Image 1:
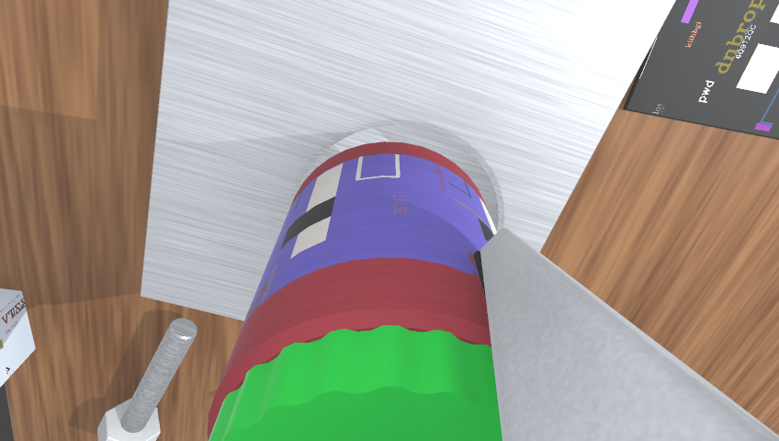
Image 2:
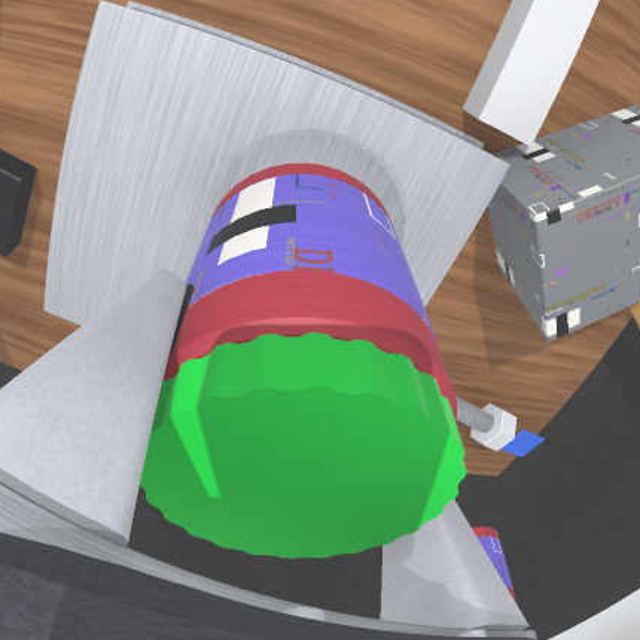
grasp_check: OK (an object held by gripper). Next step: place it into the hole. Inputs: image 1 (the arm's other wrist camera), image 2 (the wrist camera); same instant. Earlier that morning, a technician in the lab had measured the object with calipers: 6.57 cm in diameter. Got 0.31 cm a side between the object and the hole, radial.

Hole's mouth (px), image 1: (396, 225)
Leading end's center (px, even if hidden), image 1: (388, 235)
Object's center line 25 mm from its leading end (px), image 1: (388, 278)
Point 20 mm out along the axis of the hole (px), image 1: (397, 255)
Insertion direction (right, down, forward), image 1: [0.00, -0.47, 0.88]
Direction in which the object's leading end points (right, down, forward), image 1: [0.00, -0.47, 0.88]
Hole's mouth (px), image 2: (307, 230)
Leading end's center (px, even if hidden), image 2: (300, 251)
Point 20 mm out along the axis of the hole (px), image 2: (308, 257)
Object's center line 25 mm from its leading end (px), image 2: (300, 292)
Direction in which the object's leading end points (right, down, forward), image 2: [0.00, -0.47, 0.88]
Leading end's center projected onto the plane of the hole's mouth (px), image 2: (300, 236)
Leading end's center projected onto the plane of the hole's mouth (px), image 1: (388, 219)
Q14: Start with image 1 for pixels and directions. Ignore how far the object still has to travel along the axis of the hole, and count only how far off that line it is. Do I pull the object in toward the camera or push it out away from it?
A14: Push it out away from the camera, 2.4 mm.
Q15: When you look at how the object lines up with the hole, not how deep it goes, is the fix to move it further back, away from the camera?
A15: Yes
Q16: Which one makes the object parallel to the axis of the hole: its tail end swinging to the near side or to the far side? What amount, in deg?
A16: 0°
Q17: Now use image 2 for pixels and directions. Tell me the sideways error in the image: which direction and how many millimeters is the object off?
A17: Left, 2.6 mm
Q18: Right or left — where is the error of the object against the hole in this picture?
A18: Left
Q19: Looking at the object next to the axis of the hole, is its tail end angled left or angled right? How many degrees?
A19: 0°
